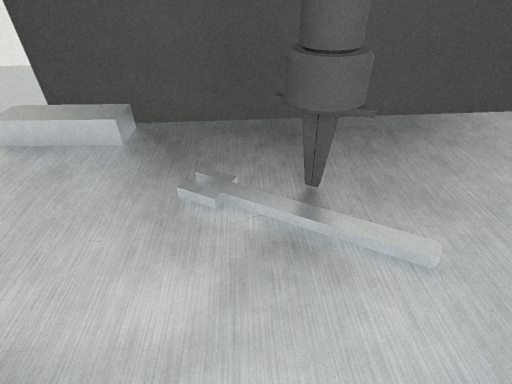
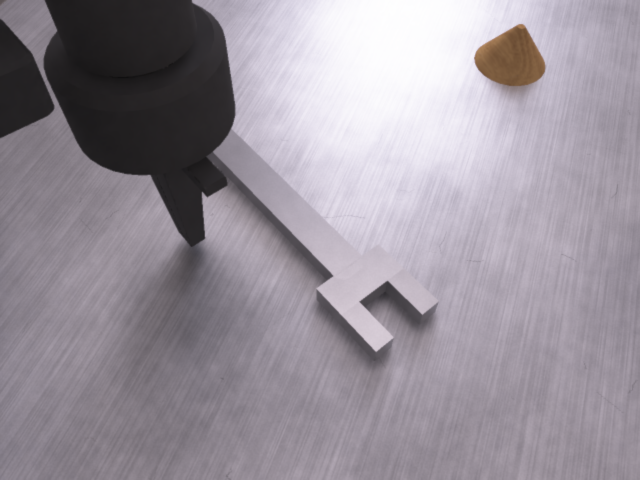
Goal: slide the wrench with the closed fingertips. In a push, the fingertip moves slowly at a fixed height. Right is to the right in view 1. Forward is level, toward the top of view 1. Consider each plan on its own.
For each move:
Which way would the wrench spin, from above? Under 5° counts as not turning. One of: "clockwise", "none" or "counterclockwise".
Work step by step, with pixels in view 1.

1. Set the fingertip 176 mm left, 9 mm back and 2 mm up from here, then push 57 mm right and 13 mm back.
Center of mass: (283, 209)
Path: (139, 189) to (193, 196)
Looking along the push, its line passes 1 mm right of the center of mass.
That leaves almost no lever to turn it.
Answer: none

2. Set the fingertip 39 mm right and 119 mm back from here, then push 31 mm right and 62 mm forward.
Center of mass: (283, 209)
Path: (393, 280) to (402, 221)
Looking along the push, its line passes 99 mm right of the center of mass.
Pushing on the right turns it counterclockwise.
Answer: counterclockwise

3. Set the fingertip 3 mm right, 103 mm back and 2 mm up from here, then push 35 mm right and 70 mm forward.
Center of mass: (283, 209)
Path: (337, 261) to (358, 202)
Looking along the push, its line passes 59 mm right of the center of mass.
Pushing on the right turns it counterclockwise.
Answer: counterclockwise
